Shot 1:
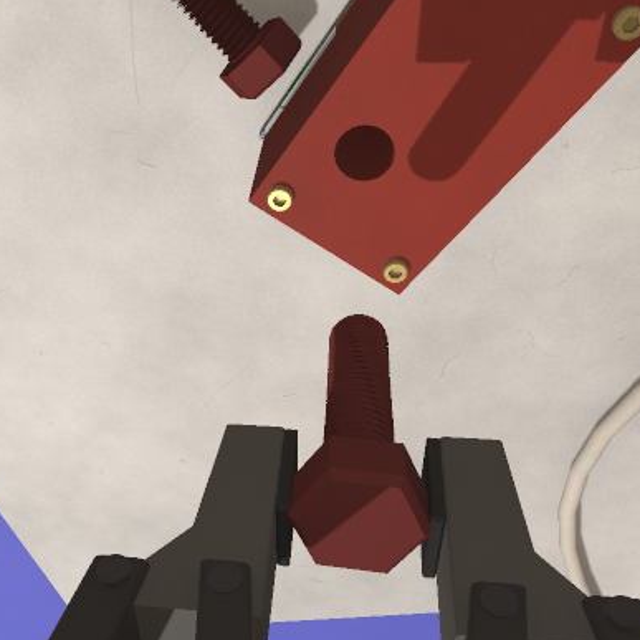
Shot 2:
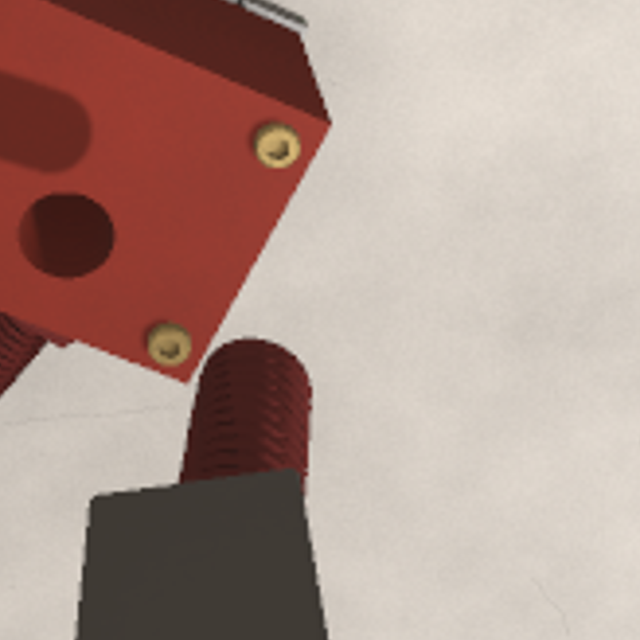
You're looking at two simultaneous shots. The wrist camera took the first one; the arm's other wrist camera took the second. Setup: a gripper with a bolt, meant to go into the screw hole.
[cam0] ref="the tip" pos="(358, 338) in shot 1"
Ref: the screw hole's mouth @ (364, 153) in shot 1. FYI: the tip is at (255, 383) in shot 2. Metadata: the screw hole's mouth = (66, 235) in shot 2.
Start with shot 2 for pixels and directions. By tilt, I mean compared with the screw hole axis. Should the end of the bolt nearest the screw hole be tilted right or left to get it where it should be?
left
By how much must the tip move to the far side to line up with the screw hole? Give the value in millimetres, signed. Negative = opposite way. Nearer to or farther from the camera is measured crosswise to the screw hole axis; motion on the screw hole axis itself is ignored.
+4.4
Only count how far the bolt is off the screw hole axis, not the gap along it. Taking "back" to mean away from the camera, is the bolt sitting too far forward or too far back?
too far forward
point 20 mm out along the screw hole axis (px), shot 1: (363, 197)
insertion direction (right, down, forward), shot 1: [0.13, -0.64, 0.76]
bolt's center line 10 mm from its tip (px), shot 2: (246, 449)
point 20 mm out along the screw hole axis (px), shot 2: (54, 321)
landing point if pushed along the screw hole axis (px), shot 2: (231, 208)
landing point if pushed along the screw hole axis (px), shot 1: (361, 242)
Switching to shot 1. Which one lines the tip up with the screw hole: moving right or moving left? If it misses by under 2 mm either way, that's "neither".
neither
